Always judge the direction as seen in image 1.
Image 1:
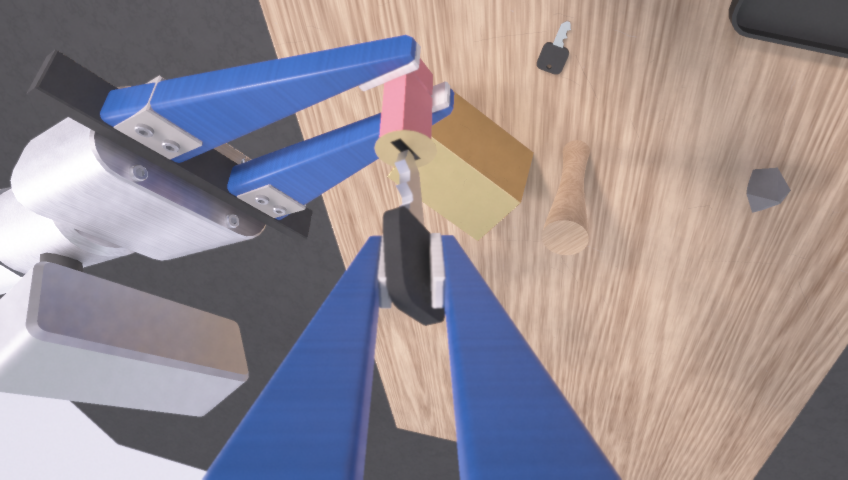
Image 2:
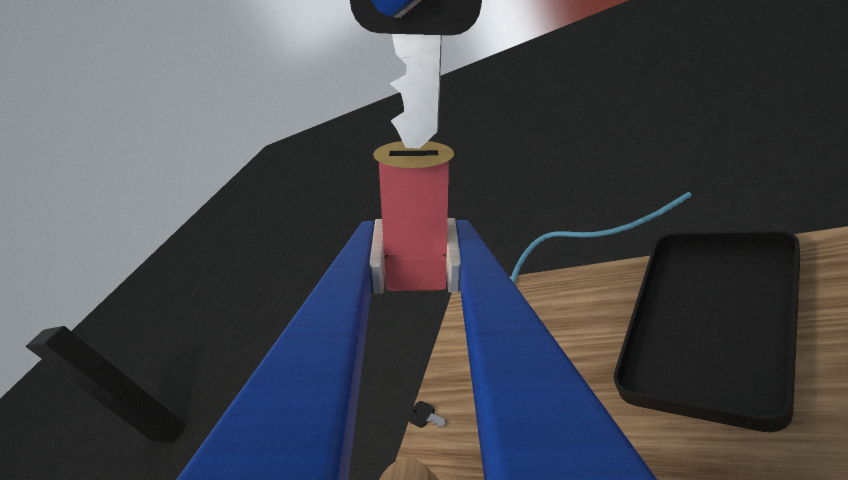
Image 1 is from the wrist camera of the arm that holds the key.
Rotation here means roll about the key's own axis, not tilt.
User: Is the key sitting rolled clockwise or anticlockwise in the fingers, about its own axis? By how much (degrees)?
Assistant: anticlockwise, 24°
